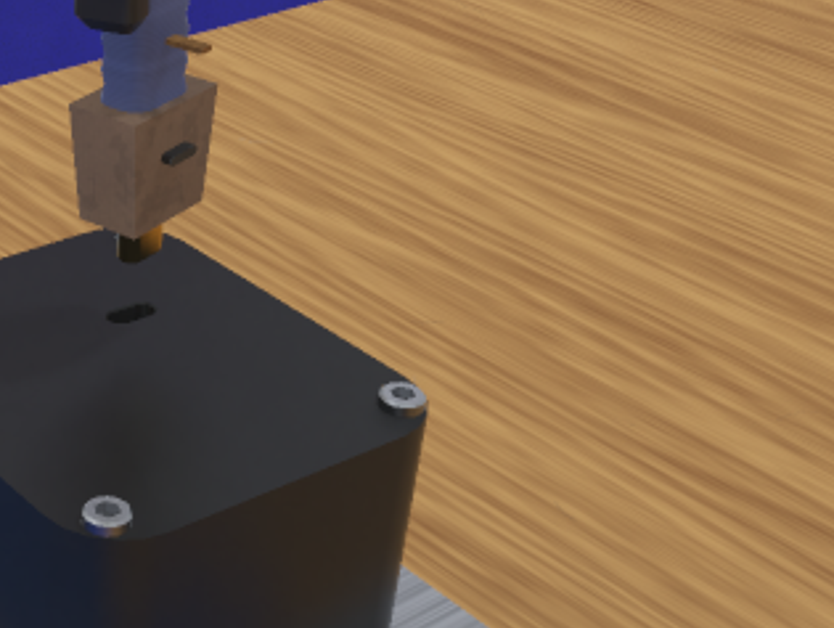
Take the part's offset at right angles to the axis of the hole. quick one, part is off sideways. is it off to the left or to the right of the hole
to the right
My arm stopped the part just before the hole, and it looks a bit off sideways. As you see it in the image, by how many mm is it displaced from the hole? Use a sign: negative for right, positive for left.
-0.7 mm
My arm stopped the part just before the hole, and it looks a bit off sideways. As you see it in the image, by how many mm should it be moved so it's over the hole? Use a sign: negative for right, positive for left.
+0.7 mm
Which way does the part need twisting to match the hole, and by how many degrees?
Clockwise, 13°
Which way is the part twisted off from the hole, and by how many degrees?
Counterclockwise, 13°
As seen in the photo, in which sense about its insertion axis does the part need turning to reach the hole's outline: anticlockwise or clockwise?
clockwise
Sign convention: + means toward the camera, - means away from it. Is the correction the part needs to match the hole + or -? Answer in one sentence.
The correction is -.
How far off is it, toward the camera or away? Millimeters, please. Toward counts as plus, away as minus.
+3.4 mm
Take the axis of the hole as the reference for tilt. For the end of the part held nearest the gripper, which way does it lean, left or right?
left
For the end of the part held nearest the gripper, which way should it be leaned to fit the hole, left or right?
right
